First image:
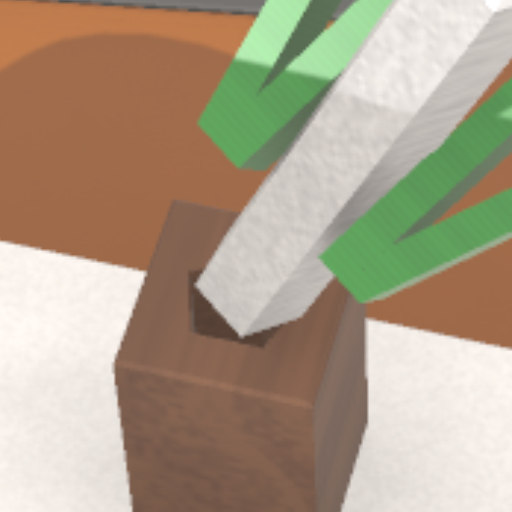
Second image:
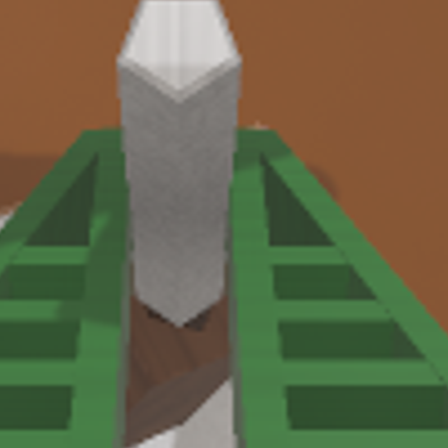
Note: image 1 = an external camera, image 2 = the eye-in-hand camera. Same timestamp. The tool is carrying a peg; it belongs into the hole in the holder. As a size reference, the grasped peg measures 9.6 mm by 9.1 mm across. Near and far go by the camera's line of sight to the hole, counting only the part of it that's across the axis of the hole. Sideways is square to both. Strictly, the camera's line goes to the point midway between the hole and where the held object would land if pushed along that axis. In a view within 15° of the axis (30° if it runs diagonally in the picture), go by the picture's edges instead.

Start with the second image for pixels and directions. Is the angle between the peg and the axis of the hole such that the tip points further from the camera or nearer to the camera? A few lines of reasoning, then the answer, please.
Tip at (179, 285)
50 mm back along its center line: (179, 85)
If it were straight, that would be at (387, 41)
The difference has a component of 138.4 px nearer to the camera
At about 8.99 px/mm, that's 138.4 / 8.99 = 15.4 mm
Its back end leans asin(15.4 / 50) = 18° that way, so its tip points further from the camera
=> further
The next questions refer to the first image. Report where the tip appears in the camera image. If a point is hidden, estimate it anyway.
(248, 288)
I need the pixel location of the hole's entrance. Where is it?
(240, 298)
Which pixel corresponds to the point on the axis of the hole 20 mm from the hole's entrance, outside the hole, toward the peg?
(231, 157)
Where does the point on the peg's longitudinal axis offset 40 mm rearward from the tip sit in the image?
(415, 68)
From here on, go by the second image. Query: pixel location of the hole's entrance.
(178, 289)
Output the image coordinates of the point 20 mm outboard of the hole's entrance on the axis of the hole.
(247, 209)
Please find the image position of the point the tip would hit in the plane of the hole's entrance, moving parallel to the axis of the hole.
(173, 292)
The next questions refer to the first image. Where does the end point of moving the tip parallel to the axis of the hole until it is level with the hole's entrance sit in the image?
(249, 299)
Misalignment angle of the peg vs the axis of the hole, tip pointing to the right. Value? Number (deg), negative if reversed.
-19
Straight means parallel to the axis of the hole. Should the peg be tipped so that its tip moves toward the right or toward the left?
Its tip should move toward the right.
